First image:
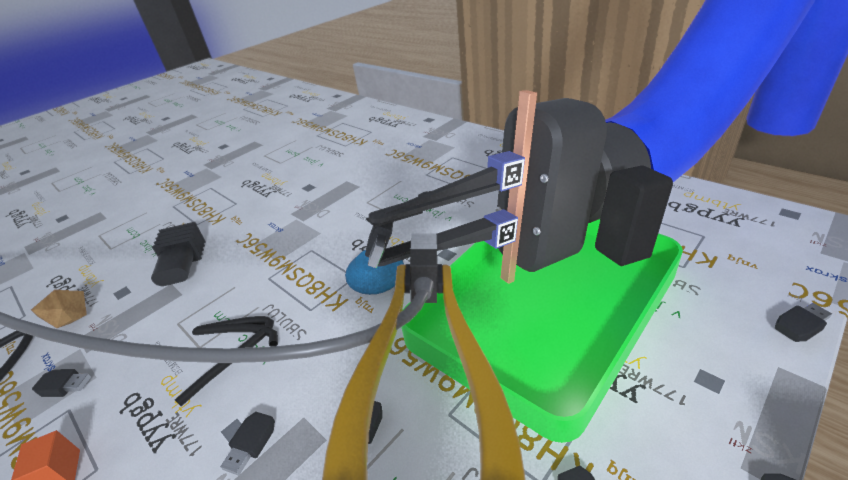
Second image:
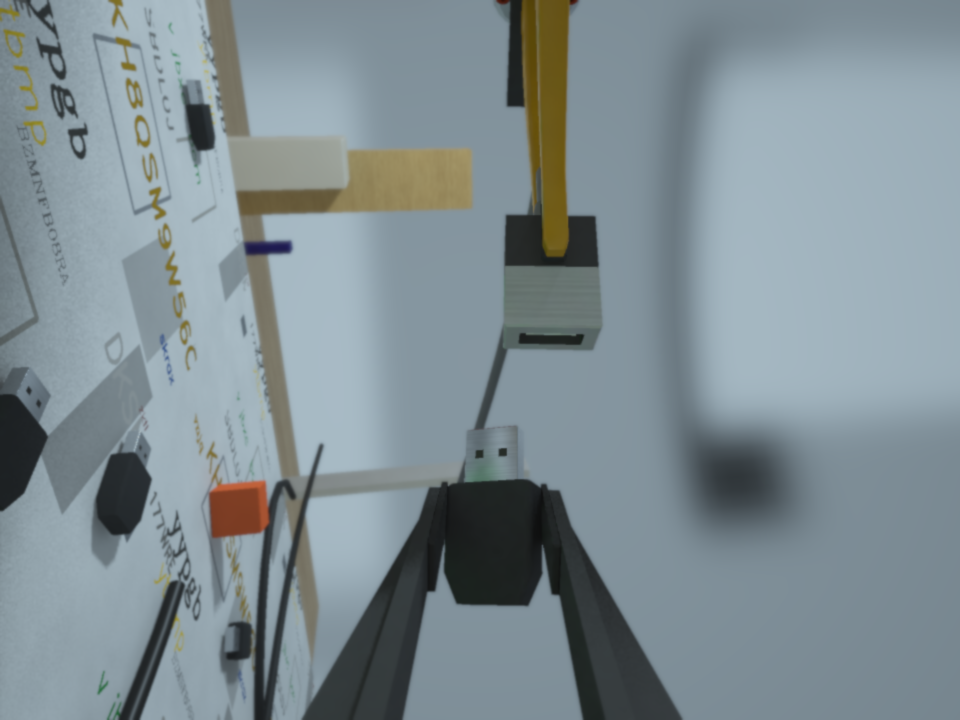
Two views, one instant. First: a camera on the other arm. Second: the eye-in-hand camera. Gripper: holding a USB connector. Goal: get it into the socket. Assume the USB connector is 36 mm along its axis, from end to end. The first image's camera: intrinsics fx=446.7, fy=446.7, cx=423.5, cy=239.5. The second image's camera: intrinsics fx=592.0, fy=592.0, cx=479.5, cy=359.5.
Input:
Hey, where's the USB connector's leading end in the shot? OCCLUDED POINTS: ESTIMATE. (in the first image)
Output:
[375, 257]

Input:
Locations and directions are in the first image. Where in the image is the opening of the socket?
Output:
[423, 251]

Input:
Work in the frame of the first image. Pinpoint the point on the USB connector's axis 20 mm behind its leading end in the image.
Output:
[379, 236]

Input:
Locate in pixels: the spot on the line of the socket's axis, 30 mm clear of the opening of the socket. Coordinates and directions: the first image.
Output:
[423, 219]

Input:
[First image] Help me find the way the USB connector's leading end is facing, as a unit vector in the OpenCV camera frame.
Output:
[0.00, 0.50, -0.87]

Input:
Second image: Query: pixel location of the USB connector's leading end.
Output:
[495, 430]

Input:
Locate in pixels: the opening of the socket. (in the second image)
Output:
[550, 339]

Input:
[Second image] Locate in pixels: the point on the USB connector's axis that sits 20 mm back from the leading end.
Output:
[493, 523]

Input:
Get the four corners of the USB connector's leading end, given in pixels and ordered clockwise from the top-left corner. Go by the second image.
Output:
[466, 429], [517, 424], [524, 430], [473, 435]

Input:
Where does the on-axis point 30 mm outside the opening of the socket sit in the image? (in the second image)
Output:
[554, 496]

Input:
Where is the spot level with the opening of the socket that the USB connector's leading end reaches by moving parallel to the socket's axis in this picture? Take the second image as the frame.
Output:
[495, 381]

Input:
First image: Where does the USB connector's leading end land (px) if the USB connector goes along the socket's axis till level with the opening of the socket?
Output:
[373, 270]

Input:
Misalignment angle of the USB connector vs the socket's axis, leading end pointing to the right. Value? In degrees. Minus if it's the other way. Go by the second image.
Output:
0

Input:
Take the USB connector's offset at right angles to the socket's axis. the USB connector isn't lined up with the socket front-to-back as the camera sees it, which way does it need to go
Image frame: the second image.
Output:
forward, toward the camera

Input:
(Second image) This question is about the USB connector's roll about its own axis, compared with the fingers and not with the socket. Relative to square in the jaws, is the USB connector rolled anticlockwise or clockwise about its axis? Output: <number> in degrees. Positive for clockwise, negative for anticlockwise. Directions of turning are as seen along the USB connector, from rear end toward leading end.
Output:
-21

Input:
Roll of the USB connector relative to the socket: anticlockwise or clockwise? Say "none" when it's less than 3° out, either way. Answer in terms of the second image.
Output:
Anticlockwise

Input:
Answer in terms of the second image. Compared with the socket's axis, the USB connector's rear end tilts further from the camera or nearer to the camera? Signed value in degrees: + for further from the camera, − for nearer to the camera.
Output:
0
